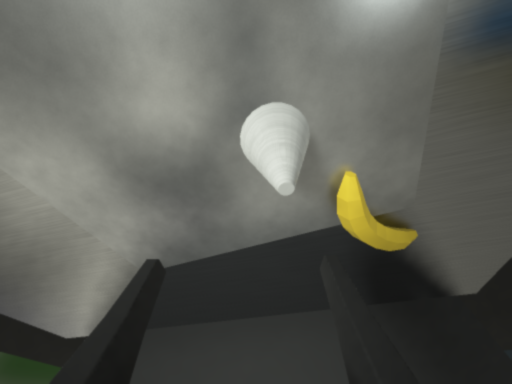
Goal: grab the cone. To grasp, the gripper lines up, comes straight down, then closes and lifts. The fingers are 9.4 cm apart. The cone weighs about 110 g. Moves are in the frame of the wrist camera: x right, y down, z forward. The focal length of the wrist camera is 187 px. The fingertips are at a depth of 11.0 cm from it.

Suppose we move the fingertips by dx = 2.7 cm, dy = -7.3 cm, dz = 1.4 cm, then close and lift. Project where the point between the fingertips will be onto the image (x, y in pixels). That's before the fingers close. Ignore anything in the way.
(284, 145)

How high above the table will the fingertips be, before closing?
6.3 cm

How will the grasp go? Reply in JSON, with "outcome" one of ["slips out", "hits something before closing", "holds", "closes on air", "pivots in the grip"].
{"outcome": "closes on air"}
